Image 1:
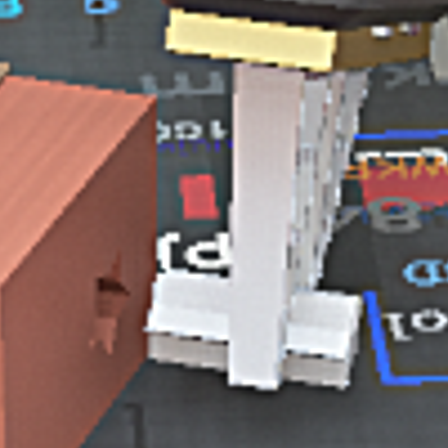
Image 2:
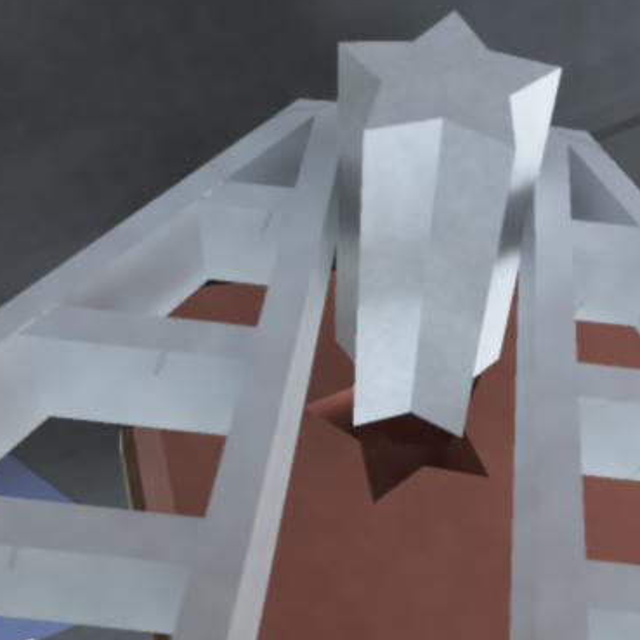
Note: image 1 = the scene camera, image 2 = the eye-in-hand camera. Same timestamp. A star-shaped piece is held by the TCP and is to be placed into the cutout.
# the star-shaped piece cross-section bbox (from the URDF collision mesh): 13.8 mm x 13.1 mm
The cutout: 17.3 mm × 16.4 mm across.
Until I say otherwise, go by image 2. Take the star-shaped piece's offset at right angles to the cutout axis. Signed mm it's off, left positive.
0.7 mm
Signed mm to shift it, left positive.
-0.7 mm
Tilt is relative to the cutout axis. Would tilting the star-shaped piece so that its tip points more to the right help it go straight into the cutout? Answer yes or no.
no
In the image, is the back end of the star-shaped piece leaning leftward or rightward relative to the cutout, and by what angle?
Leftward, 8.4°
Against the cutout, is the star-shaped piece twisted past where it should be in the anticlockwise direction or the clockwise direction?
clockwise
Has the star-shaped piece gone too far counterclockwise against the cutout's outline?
No
